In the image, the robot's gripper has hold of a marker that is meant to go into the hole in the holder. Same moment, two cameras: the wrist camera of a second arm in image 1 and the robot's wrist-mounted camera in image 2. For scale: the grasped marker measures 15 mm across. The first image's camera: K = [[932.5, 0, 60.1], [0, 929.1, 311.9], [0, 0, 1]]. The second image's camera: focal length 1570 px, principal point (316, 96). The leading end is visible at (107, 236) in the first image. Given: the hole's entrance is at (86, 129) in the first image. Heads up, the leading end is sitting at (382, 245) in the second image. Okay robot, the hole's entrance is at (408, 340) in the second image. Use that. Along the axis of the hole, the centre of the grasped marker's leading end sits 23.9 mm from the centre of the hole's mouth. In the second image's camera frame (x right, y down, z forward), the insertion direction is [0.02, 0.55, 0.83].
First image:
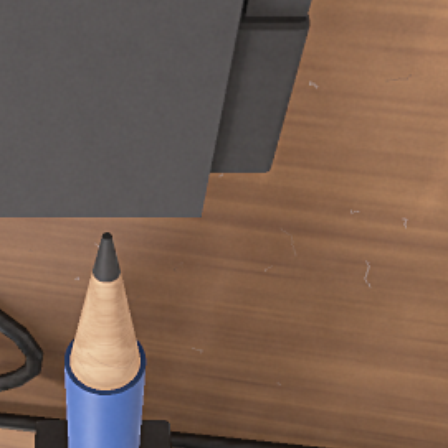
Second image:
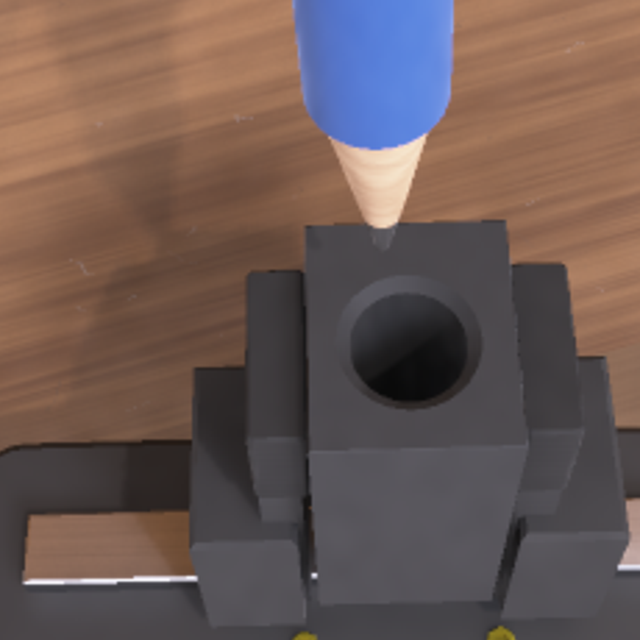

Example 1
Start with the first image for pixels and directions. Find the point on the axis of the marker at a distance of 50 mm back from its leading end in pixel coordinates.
(104, 399)

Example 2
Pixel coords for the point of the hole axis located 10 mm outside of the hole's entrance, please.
(85, 181)

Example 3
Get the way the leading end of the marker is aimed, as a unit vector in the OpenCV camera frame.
[-0.03, -0.58, -0.82]

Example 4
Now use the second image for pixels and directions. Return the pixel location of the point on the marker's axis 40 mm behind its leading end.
(375, 59)

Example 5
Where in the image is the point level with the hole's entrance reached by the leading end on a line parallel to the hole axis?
(380, 331)

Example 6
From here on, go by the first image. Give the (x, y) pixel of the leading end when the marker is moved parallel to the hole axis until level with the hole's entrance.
(114, 121)

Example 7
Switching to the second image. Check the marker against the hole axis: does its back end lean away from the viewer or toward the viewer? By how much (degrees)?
toward, 1.3 degrees

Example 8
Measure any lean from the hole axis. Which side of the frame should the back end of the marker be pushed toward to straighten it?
Right

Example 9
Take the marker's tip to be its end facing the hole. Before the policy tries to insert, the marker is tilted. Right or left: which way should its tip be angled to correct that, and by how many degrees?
Left, 1.7 degrees

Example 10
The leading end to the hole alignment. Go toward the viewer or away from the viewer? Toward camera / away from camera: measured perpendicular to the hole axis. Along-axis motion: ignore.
toward

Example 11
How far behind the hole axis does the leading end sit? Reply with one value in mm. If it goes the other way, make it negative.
1.2
